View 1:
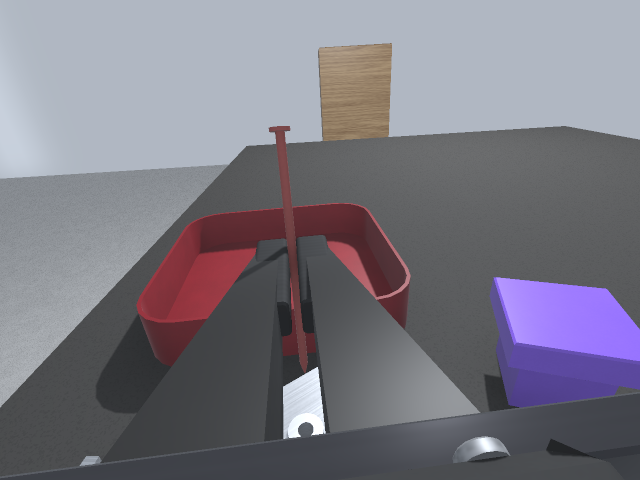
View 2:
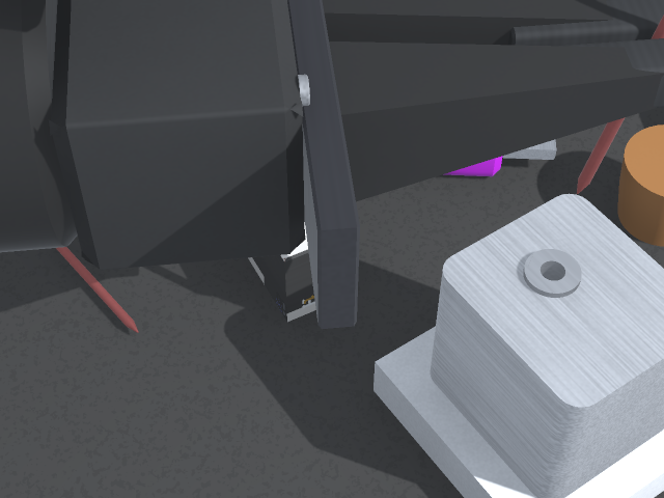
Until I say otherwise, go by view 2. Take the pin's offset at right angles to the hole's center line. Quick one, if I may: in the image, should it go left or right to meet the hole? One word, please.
left
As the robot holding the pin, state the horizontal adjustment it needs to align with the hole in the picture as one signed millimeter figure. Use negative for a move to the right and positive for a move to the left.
+1.1 mm
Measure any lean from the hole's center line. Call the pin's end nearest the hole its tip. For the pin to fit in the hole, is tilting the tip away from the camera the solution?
Yes
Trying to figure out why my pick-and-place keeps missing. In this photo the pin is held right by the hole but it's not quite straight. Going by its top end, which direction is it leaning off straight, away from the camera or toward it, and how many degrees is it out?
Away from the camera, 5°
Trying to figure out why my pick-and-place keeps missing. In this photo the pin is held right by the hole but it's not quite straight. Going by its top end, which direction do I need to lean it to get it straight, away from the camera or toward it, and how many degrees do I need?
Toward the camera, 5°
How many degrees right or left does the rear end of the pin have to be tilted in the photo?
11° left.
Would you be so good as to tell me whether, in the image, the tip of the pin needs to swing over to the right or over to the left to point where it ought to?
It needs to swing 11° over to the right.
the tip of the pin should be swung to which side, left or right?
right
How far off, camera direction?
1.4 mm too close to the camera.
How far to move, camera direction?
1.4 mm away from the camera.
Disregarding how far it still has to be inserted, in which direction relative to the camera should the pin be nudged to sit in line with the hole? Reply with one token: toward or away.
away
